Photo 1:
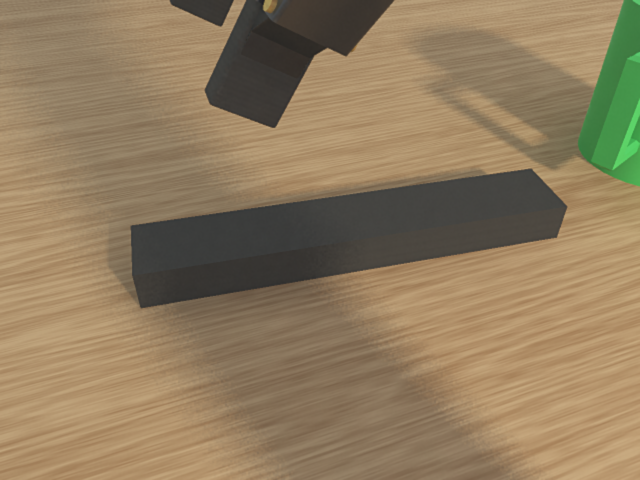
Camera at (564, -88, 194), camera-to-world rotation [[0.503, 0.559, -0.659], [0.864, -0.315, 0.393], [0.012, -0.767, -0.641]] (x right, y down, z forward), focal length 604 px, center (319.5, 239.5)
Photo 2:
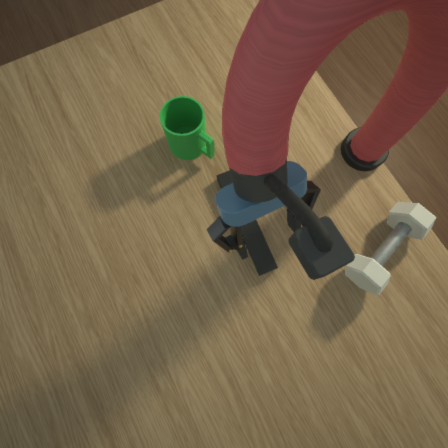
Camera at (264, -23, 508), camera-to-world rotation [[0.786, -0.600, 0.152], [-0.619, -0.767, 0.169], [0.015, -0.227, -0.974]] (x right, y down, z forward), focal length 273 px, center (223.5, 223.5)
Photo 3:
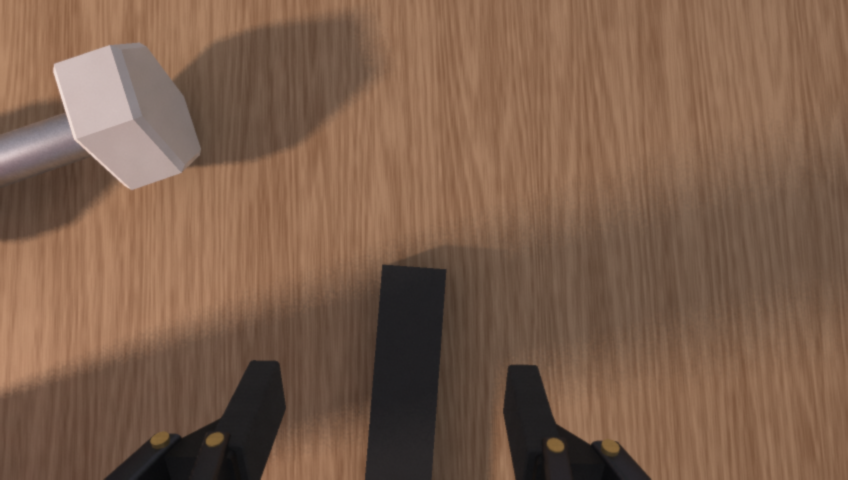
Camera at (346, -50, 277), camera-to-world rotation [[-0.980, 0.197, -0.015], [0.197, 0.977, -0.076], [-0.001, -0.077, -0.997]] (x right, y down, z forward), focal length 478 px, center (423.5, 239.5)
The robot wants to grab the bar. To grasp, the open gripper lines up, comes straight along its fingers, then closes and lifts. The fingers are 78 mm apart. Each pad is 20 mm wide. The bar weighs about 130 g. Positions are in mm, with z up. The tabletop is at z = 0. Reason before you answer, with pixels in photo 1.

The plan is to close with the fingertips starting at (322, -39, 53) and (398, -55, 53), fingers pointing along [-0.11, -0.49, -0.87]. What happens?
Open fingertips: (137, 144) and (156, 255)
Their height above the table: 53 mm
Way in: clear.
Between the pads: nothing. They close 32 mm short of it.
Answer: The fingers miss it, and close on air.
